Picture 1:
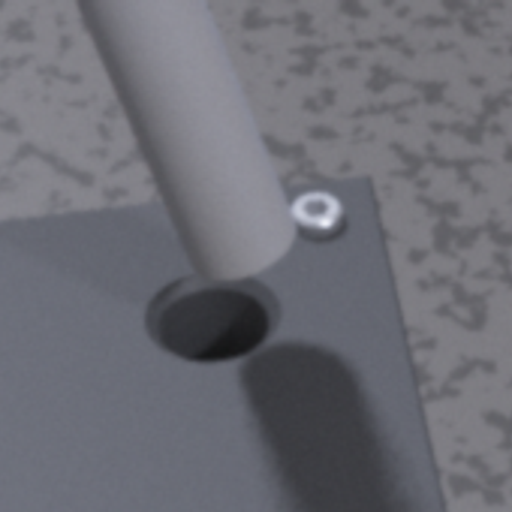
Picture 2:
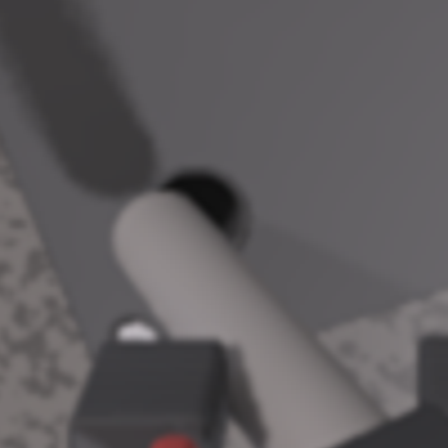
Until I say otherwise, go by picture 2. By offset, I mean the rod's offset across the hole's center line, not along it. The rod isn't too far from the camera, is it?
No, it isn't.

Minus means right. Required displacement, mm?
-3.5 mm

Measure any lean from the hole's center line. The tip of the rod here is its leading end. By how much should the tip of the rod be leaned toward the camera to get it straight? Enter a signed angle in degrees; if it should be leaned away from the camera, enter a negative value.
1.7°

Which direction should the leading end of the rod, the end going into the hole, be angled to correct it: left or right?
right

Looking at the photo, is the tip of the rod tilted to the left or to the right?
To the left.
